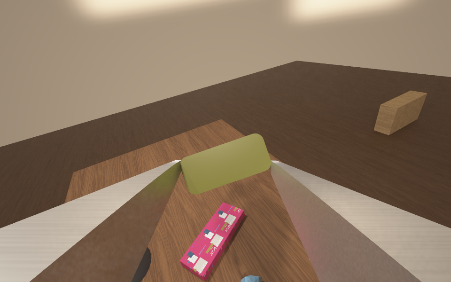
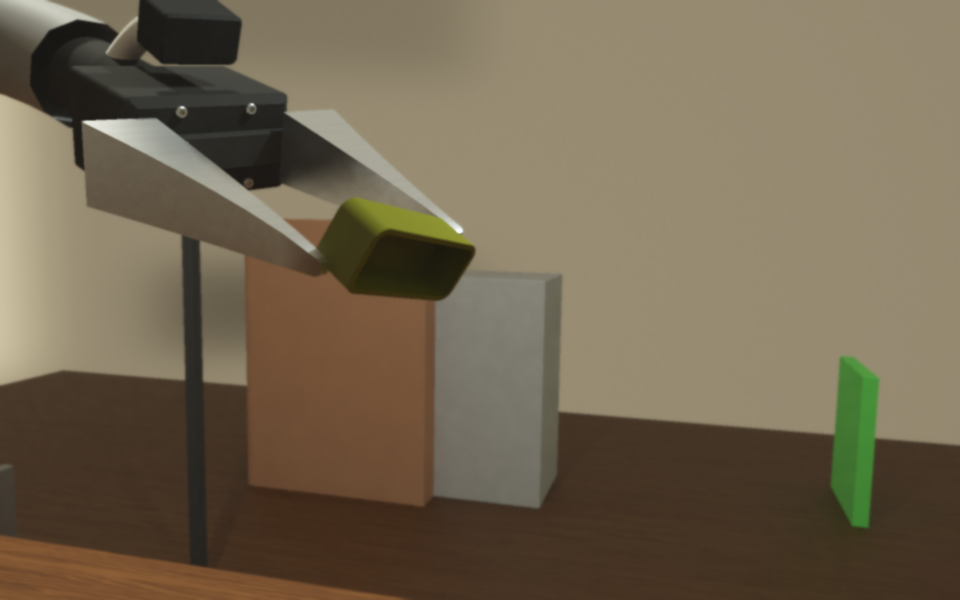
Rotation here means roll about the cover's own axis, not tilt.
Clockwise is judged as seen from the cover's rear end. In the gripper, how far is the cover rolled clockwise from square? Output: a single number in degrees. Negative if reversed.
-19
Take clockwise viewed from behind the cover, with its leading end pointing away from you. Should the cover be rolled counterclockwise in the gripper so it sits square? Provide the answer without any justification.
No
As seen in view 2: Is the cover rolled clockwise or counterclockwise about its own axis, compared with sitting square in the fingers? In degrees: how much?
19 degrees clockwise
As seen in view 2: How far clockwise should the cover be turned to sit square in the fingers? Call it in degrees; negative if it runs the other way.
-19
